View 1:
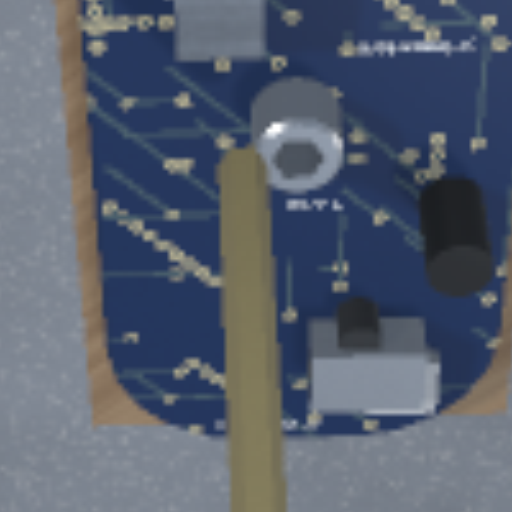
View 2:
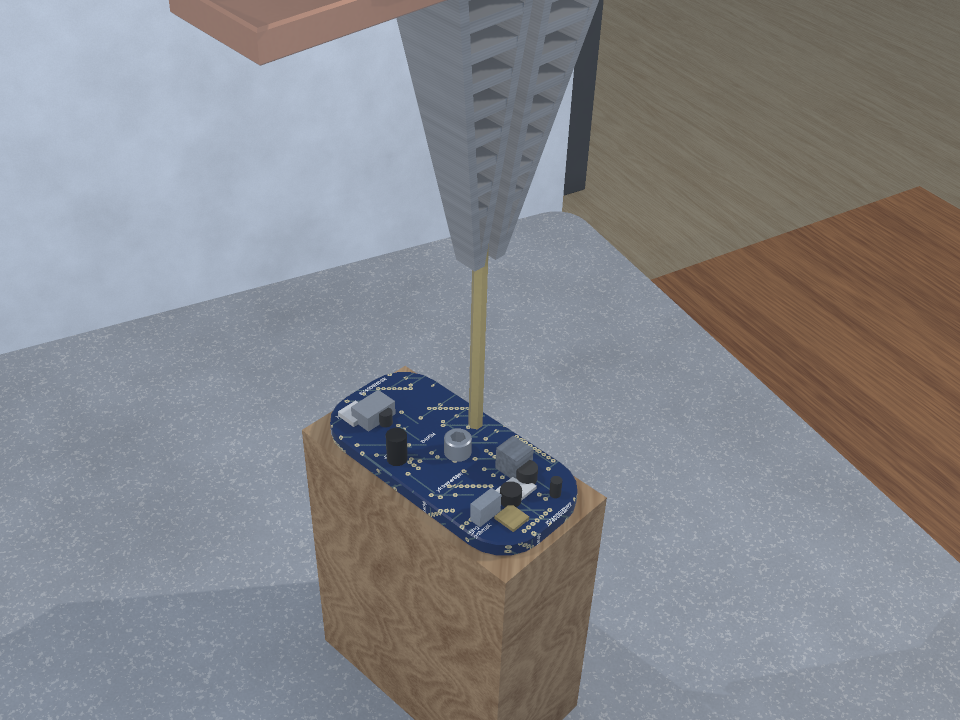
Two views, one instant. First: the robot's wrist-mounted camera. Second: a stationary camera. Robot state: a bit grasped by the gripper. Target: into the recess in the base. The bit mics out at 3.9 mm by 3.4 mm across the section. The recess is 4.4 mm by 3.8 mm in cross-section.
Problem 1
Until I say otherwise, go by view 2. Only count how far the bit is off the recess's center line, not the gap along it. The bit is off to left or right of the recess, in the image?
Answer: Right
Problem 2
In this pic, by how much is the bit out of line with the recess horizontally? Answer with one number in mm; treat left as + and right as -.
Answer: -4.6 mm
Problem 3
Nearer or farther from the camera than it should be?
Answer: farther
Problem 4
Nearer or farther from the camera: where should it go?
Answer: nearer
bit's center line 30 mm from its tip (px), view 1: (255, 438)
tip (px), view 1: (242, 162)
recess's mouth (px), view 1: (298, 159)
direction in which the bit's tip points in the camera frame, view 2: [-0.03, 0.77, 0.64]
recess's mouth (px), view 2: (458, 436)
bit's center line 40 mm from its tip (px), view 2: (478, 305)
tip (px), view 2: (475, 425)
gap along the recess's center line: 2.6 mm
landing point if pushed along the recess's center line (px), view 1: (241, 141)
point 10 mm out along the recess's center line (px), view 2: (458, 409)
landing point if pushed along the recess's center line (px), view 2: (475, 432)
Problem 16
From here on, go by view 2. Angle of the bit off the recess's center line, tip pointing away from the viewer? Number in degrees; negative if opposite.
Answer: 0
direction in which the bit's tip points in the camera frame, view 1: [-0.01, -0.78, 0.63]
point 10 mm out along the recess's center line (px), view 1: (304, 243)
